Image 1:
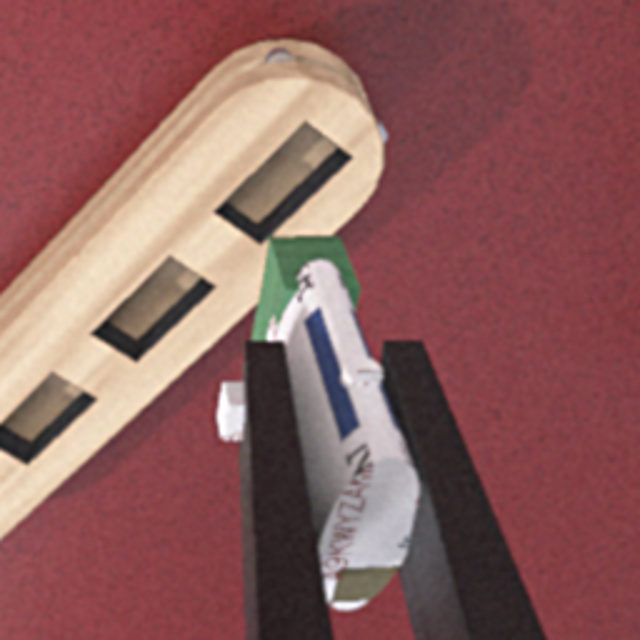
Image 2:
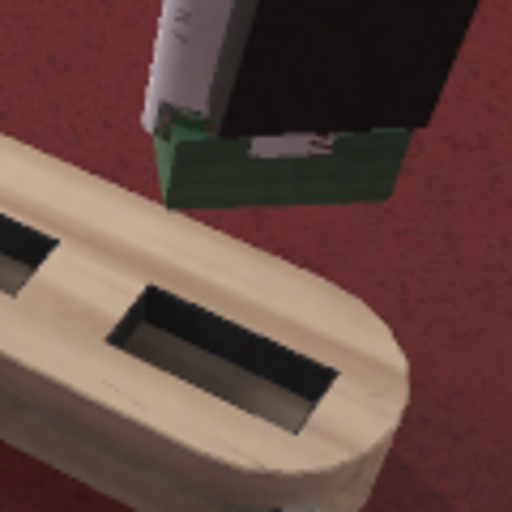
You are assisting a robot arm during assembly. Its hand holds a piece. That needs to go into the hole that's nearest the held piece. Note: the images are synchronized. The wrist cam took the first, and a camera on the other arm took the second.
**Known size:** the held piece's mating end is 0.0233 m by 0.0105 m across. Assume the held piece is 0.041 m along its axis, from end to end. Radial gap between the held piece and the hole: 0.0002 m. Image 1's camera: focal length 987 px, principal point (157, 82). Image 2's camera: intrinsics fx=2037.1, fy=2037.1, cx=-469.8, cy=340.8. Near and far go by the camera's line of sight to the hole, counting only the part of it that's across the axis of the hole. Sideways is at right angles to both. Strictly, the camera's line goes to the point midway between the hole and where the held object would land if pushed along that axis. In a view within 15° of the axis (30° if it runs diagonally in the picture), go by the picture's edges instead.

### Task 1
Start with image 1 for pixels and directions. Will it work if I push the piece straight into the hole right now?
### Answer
Not yet. Swing the piece's rear end 5 degrees left and 5 degrees towards the camera, pivoting on its tip. Roll it 35 degrees clockwise, as seen from its rear end. Shift the piece 0.18 cm right. Then guide it straight in.
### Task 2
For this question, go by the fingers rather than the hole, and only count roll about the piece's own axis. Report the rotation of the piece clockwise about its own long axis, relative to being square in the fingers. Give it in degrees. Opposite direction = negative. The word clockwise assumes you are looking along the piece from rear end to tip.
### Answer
4
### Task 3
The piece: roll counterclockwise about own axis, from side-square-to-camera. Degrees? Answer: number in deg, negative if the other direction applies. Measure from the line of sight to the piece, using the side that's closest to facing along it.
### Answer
-21
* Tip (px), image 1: (291, 292)
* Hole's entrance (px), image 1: (282, 185)
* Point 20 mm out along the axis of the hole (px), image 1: (296, 253)
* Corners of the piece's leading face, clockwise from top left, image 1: (269, 235), (336, 235), (312, 344), (250, 345)
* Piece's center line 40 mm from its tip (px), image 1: (365, 529)
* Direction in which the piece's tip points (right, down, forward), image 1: [-0.10, -0.51, 0.85]
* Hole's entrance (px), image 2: (220, 356)
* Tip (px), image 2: (266, 170)
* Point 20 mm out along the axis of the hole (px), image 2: (256, 240)
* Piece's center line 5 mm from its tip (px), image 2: (274, 140)
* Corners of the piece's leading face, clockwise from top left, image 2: (156, 139), (365, 130), (382, 202), (167, 210)
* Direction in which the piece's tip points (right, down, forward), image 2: [0.13, 0.57, 0.81]
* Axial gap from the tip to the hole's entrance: 2.92 cm
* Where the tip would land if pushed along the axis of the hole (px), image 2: (213, 345)
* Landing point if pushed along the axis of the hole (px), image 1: (272, 187)
